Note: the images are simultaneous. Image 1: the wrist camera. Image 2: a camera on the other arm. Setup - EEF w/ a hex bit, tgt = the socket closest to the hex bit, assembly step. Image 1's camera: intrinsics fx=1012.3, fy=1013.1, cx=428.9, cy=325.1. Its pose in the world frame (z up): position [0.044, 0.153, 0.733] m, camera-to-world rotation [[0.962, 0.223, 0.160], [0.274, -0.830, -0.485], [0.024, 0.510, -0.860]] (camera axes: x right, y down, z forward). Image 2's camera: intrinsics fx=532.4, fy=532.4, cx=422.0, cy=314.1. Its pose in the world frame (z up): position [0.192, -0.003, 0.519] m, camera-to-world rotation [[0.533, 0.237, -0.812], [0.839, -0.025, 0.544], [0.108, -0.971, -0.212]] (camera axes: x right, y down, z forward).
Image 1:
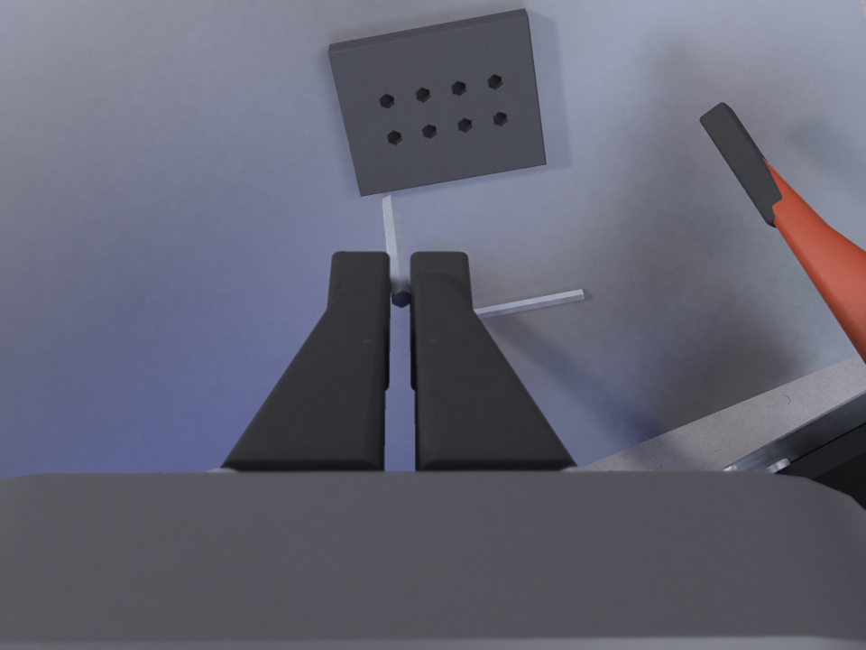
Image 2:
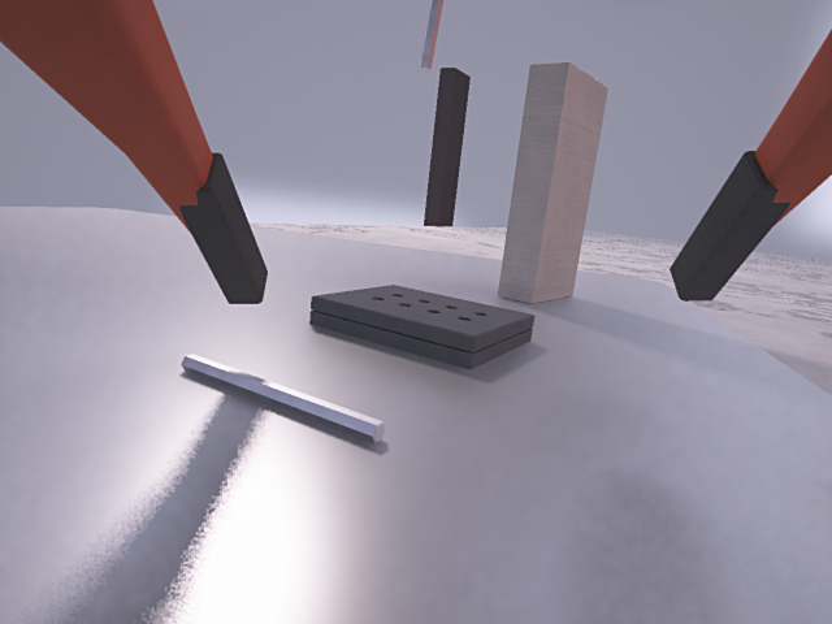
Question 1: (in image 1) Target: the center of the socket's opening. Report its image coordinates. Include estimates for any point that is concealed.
(387, 101)

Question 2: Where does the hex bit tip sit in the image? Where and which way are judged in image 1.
(390, 202)

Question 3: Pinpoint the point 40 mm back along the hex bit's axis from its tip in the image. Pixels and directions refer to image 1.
(400, 289)

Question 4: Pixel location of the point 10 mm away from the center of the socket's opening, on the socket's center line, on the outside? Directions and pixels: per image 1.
(387, 115)

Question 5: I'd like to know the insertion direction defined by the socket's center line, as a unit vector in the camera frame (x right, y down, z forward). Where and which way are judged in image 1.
[-0.02, -0.51, 0.86]

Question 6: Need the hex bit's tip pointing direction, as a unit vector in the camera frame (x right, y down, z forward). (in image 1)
[-0.07, -0.45, 0.89]

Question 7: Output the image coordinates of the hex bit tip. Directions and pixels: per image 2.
(424, 69)

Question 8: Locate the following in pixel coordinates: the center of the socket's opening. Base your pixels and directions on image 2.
(398, 295)

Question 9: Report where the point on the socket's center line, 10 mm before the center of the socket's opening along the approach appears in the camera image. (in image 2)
(401, 261)

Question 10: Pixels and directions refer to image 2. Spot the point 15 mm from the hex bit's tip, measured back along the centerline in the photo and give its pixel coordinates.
(435, 8)

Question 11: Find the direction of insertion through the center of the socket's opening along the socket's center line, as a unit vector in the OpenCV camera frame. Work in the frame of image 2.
[-0.11, 0.97, 0.21]

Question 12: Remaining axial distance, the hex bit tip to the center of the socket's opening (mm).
61.4 mm

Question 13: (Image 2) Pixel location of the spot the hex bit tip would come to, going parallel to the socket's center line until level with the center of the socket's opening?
(401, 296)

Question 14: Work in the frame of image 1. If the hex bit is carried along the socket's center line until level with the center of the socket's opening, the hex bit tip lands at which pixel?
(392, 100)

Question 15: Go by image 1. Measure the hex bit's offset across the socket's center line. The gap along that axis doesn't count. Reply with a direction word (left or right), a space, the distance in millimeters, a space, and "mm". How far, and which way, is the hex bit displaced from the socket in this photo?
right 1.2 mm

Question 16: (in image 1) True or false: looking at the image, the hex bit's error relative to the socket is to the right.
True

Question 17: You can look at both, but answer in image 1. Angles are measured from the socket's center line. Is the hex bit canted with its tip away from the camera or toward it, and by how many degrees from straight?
Tip away from the camera, 4°

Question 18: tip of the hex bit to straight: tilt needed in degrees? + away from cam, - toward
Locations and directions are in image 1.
-4°

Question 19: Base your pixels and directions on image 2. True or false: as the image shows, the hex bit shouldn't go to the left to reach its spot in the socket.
False

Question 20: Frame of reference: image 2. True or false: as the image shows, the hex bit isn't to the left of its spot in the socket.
True
